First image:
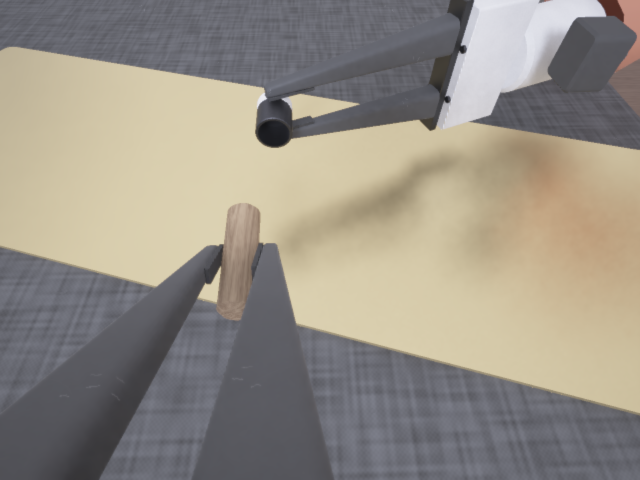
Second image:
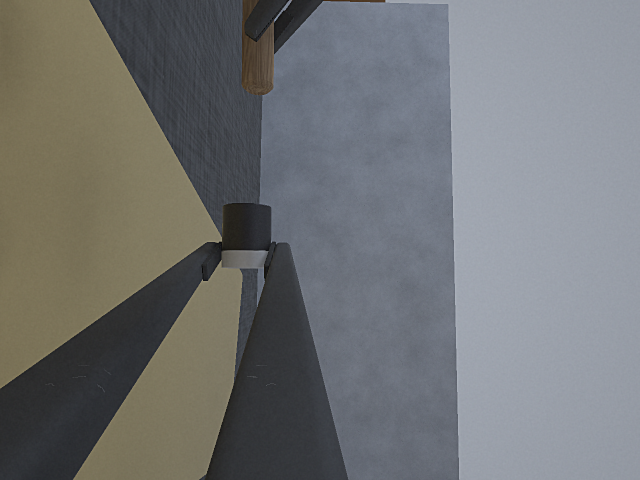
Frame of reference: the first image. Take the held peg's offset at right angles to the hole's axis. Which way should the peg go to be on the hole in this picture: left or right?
right

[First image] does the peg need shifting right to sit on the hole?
yes

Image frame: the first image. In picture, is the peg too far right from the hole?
No
